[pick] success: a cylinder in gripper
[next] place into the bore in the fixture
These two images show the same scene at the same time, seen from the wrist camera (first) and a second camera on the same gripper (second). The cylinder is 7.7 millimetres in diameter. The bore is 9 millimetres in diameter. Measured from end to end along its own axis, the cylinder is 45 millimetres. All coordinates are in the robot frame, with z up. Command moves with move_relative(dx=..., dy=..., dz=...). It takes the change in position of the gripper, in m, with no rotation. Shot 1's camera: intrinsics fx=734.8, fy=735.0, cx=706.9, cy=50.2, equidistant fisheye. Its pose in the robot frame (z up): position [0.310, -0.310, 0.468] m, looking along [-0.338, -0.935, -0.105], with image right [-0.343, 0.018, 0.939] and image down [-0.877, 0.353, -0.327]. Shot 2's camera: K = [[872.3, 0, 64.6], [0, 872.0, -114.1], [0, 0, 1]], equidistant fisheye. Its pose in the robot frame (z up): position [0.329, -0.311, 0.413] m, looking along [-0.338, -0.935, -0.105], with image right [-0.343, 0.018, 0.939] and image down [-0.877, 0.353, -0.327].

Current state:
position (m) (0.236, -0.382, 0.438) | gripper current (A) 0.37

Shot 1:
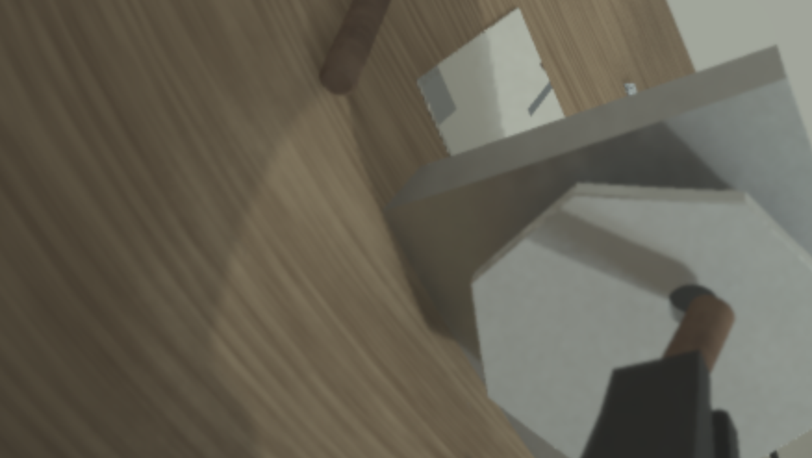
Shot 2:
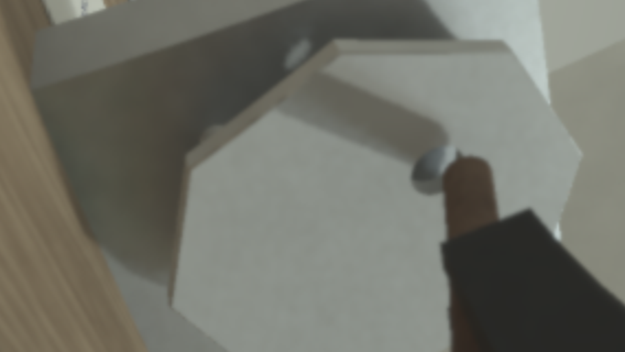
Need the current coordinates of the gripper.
(0.236, -0.382, 0.438)
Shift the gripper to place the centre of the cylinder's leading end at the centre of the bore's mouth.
move_relative(dx=0.000, dy=-0.003, dz=-0.004)
